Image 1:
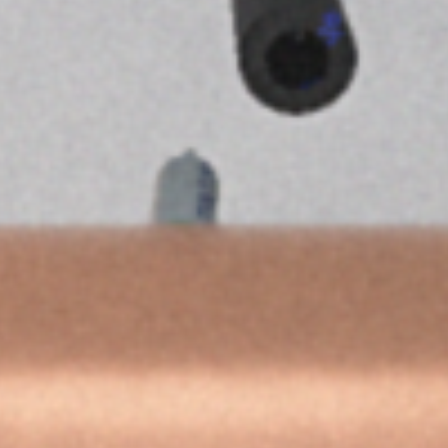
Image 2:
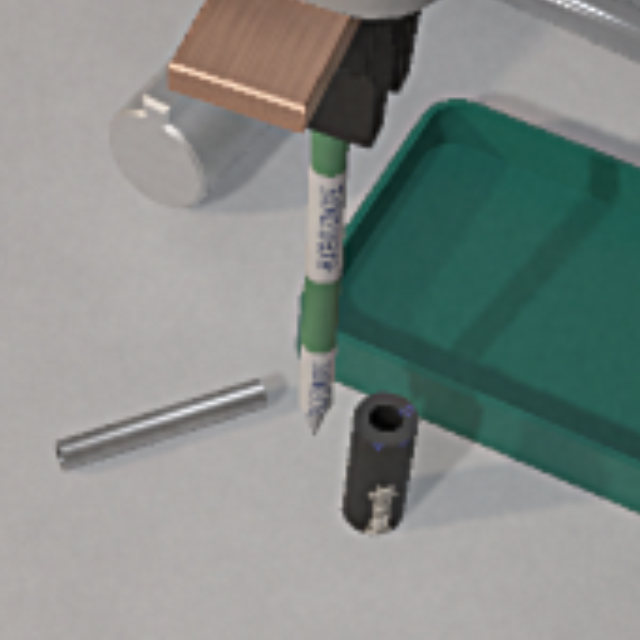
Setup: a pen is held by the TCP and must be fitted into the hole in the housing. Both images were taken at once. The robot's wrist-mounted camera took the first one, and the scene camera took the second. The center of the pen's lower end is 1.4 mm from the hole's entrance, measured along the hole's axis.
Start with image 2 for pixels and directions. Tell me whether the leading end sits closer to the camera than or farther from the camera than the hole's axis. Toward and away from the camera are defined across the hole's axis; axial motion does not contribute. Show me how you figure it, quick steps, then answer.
Image 2: leading end at (313, 435), hole at (386, 418)
Image 1: leading end at (190, 151), hole at (297, 59)
Let g be the gap along the axis, d the offset away from image 2's camera, and s the offset to the right in image 2
s ≈ -15.8 mm
In image 2 it looks -6.0 mm out along the axis: 0.63 g + 0.78 d + 0.02 s = -6.0
In image 1 it looks 8.4 mm out along the axis: 0.34 g - 0.94 d = 8.4
Solving: g = 1.4 mm, d = -8.4 mm
Final answer: Closer
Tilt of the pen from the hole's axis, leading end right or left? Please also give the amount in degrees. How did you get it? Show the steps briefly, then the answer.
Leading end at (313, 435)
50 mm back along its center line: (322, 277)
If it were straight, that would be at (329, 286)
The difference has a component of 8.2 px left
At about 4.8 px/mm, that's 8.2 / 4.8 = 1.7 mm
Its tail end leans asin(1.7 / 50) = 2° that way, so its leading end points right
Final answer: Right, 2 degrees
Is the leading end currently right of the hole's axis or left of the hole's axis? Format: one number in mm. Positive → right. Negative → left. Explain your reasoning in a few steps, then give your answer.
Leading end at (313, 435), hole at (386, 418)
Gap along the axis ≈ 1.4 mm
Pushed straight in, it lands at (313, 438)
Its miss has a component of 69.6 px left
Scale that way ≈ 4.4 px/mm
Offset = 69.6 / 4.4 = 15.8 mm
Final answer: -15.8
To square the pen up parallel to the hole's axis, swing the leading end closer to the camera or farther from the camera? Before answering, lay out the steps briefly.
If it were straight, the pen would be seen about 38° from end-on
It's seen about 41° from end-on
Its tail end leans 41 - 38 = 3° farther from the camera, so its leading end points closer to the camera
Final answer: Farther
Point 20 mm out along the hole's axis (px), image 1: (311, 118)
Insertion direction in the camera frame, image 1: [0.03, -0.27, 0.96]
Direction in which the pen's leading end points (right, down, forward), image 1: [0.07, -0.23, 0.97]
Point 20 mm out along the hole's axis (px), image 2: (394, 361)
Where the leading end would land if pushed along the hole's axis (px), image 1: (190, 147)
